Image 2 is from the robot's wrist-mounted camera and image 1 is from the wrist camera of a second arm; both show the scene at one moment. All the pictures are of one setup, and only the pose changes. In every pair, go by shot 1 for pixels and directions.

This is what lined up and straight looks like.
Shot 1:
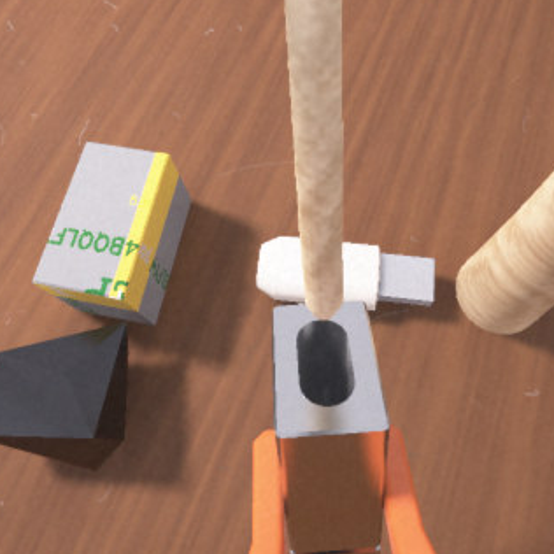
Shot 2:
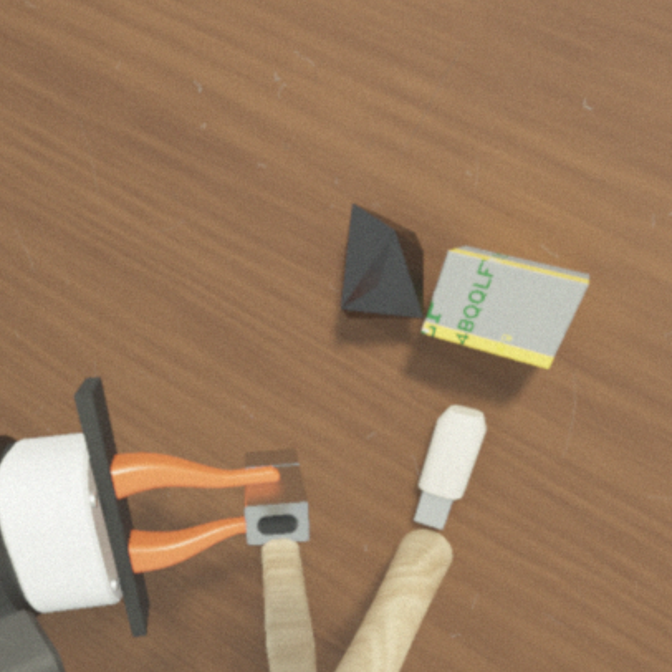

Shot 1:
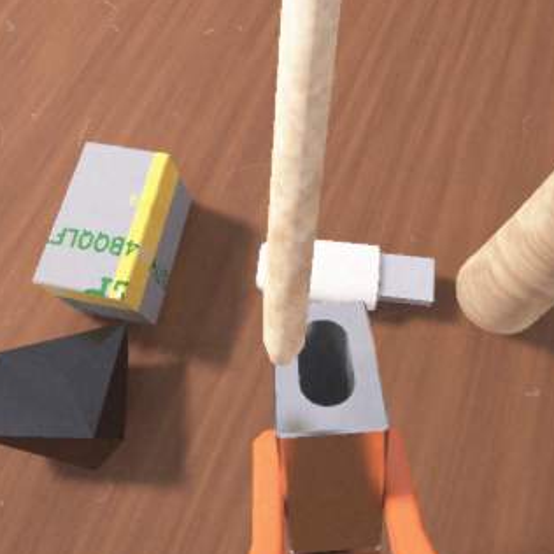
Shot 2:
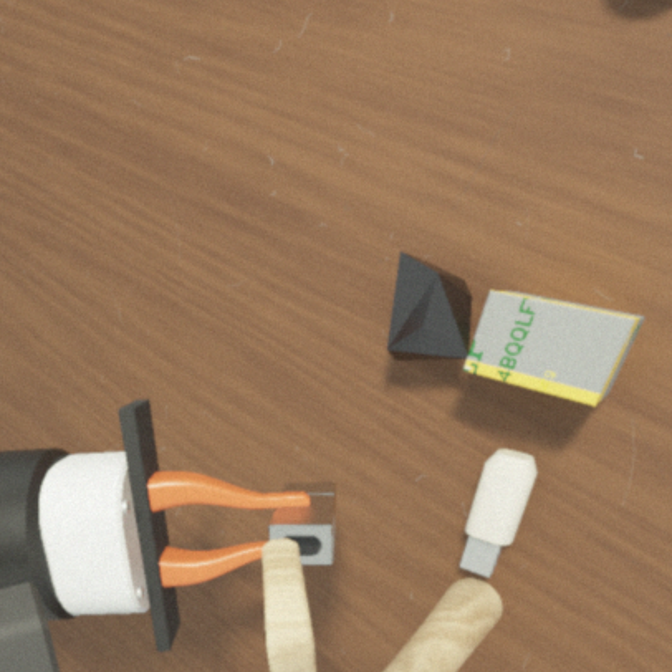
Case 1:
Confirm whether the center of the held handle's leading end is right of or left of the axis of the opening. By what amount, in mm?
Left, 5.8 mm

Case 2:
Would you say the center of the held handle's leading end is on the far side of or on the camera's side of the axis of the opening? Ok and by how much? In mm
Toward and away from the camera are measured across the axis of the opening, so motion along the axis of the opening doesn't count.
Camera's side, 6.0 mm

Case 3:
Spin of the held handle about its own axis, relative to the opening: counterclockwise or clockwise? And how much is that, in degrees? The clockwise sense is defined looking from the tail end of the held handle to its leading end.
0 degrees

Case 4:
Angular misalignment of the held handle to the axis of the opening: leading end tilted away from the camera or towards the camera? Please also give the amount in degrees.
Towards, 9 degrees
